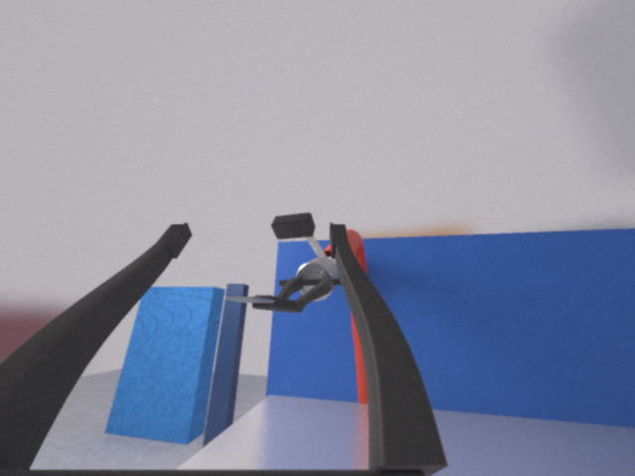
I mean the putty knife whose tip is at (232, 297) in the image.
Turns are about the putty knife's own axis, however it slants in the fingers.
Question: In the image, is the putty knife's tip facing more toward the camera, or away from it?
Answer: Toward

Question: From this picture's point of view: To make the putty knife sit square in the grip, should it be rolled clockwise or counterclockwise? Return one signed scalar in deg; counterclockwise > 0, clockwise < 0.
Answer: 0
